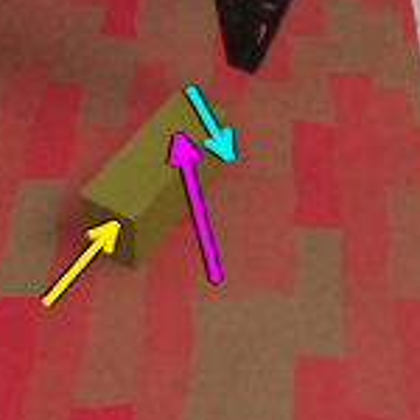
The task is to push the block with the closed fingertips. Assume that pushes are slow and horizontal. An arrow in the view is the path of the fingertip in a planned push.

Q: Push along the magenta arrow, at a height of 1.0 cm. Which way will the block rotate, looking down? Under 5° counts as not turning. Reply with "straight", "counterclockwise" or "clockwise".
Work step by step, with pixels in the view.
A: The push goes from (215, 278) to (178, 137).
In the view, it goes mostly up.
The center of mass is at (157, 178). Projected to the push's height, it's at (157, 184).
The push's line passes right of the center of mass.
Pushing up, right of the center of mass, turns it counterclockwise.
Answer: counterclockwise
